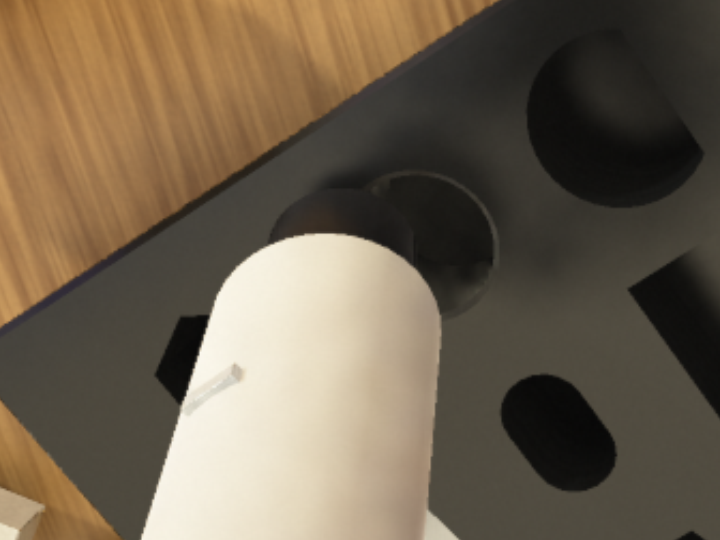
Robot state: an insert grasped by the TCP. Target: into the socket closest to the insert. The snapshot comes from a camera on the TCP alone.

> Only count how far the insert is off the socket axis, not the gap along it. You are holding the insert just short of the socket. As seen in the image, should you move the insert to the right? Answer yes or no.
Yes
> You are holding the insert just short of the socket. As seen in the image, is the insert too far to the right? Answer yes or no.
No
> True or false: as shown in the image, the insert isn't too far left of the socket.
False
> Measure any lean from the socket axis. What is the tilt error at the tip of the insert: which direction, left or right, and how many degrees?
Left, 11.0°
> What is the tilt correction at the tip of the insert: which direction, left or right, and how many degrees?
Right, 11.0°
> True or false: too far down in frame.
False
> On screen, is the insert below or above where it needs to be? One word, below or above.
above
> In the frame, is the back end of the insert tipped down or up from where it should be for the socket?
down
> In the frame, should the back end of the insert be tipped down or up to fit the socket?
up
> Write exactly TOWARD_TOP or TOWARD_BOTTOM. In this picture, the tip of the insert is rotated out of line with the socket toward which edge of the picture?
TOWARD_TOP
